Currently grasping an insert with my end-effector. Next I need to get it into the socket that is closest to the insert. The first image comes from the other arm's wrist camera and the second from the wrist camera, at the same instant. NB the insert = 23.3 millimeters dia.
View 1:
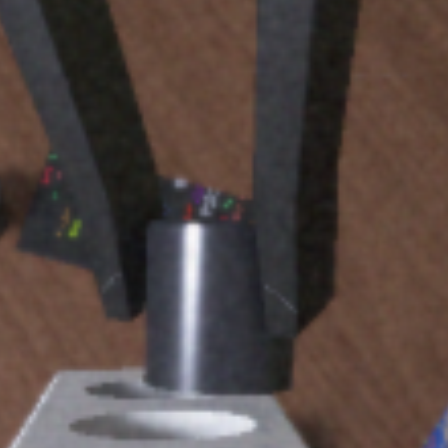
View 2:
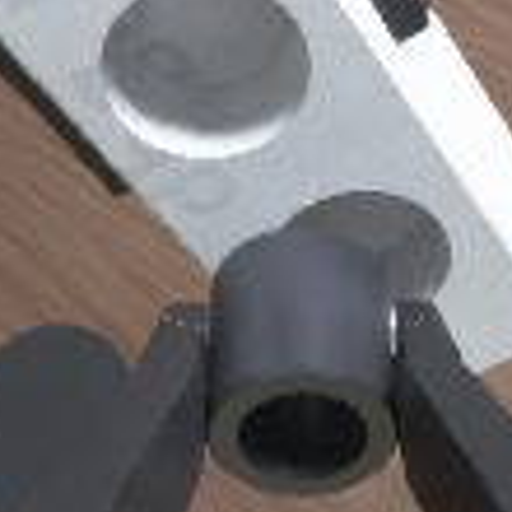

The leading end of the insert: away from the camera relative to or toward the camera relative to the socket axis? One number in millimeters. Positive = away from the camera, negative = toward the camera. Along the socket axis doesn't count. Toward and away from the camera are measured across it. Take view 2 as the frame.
4
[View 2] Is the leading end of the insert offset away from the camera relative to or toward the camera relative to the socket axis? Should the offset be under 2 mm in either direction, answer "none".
away
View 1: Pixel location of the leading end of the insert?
(217, 384)
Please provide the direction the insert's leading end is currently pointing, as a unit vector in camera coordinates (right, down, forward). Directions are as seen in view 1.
[-0.03, 0.97, 0.22]
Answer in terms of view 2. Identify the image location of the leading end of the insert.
(299, 295)
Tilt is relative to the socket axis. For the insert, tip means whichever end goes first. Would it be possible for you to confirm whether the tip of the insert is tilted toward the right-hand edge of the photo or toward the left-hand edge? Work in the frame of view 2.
It is tilted toward the right-hand edge.
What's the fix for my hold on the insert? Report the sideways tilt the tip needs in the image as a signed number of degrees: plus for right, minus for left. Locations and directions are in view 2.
-3°
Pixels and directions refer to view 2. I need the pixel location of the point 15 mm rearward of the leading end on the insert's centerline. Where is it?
(301, 377)
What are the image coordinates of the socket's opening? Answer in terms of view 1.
(161, 388)
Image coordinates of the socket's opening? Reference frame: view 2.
(359, 264)
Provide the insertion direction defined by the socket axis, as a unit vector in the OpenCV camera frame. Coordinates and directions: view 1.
[0.01, 0.98, 0.21]
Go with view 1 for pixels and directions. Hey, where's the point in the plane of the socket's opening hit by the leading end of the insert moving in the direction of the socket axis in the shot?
(217, 388)
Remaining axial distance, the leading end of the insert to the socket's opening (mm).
1 mm
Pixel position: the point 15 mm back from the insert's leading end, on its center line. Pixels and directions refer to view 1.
(221, 287)
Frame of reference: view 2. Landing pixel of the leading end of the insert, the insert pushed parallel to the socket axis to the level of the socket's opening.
(299, 292)
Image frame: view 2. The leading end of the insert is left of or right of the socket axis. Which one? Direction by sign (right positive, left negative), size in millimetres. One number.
-8
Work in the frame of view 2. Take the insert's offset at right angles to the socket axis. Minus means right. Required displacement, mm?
-8 mm
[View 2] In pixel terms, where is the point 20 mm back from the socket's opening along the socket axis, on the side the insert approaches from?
(374, 373)
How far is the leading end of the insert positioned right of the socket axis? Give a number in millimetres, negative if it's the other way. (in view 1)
9
